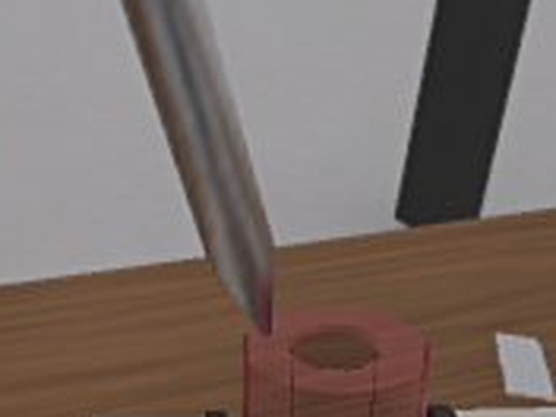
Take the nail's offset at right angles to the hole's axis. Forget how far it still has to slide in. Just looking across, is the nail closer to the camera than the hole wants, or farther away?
closer
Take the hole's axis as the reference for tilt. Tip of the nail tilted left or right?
Right
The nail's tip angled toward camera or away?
away
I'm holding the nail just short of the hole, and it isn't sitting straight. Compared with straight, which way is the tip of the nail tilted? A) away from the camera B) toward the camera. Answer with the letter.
A
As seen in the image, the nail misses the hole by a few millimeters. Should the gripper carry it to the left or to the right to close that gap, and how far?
To the right, 5 mm
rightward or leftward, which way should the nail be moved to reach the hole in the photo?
rightward
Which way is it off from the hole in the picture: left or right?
Left
